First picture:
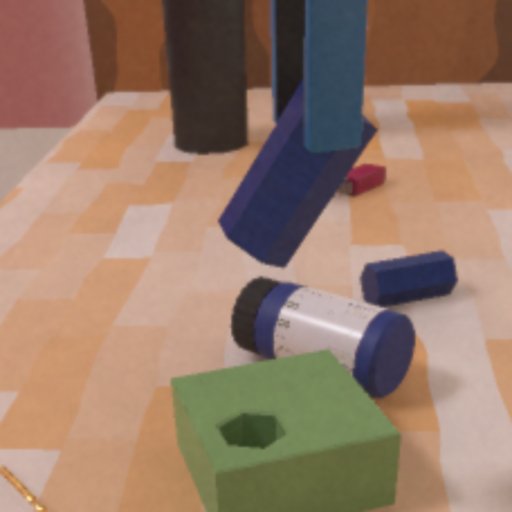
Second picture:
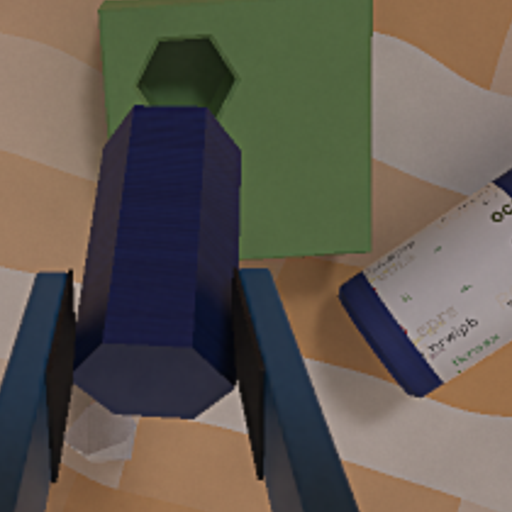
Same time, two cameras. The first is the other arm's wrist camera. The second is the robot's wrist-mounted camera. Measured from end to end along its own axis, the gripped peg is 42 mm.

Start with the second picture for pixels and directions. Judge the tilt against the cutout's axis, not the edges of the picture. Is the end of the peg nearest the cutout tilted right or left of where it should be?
right
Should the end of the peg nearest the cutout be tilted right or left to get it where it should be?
left
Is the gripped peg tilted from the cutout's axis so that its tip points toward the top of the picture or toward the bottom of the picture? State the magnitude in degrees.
34° up
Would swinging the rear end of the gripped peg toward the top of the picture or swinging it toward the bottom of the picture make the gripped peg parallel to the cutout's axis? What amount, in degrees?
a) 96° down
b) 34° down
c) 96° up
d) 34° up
d
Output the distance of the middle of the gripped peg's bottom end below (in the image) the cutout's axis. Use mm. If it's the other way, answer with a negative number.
0.7
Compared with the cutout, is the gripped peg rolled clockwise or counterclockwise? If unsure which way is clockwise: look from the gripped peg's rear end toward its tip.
clockwise
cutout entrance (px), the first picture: (252, 428)
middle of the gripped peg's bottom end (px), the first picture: (251, 244)
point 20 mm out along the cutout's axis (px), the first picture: (250, 374)
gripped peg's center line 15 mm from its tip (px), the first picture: (281, 196)
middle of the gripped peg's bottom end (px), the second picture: (171, 149)
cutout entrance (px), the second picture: (186, 83)
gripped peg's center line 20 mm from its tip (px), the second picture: (162, 248)
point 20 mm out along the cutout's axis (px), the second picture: (190, 98)
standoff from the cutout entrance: 62.8 mm
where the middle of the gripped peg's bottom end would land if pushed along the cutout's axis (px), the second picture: (164, 86)
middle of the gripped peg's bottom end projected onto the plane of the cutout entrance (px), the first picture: (258, 436)
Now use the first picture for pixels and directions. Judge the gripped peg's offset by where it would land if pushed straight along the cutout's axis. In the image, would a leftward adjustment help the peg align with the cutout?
Yes
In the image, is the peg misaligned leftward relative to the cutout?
No
